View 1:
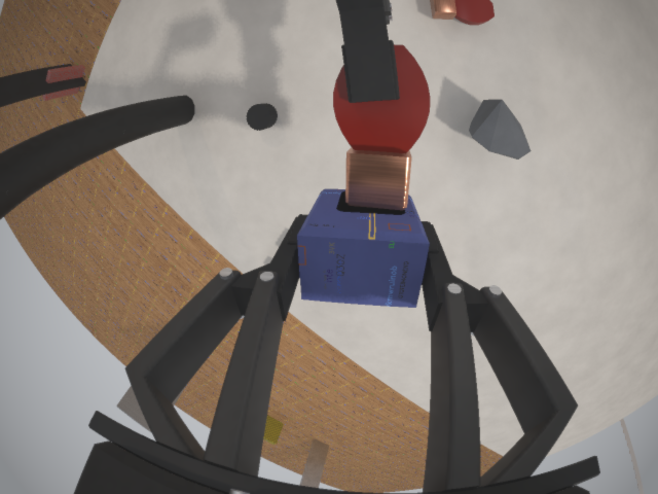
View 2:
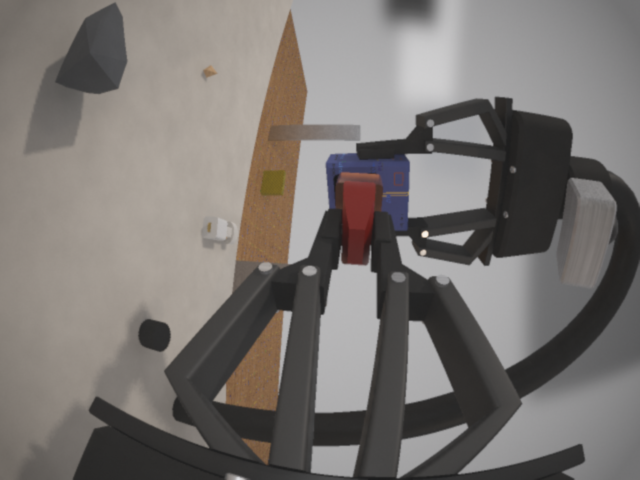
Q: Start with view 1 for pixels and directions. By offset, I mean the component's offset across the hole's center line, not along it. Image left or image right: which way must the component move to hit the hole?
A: Image left
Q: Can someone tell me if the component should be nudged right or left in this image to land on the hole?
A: It should be nudged left.
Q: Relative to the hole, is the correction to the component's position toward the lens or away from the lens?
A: Away from the lens
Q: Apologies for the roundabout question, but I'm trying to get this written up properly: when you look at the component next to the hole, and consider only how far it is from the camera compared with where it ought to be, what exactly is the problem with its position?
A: It's too close to the camera
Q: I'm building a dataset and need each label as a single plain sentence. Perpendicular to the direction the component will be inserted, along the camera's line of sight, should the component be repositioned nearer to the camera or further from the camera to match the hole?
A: It should be repositioned further from the camera.
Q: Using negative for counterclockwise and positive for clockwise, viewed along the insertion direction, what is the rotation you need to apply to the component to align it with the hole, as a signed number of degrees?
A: -4.7°
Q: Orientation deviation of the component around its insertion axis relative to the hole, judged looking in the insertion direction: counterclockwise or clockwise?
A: clockwise
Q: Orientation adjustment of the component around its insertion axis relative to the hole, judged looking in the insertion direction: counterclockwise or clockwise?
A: counterclockwise
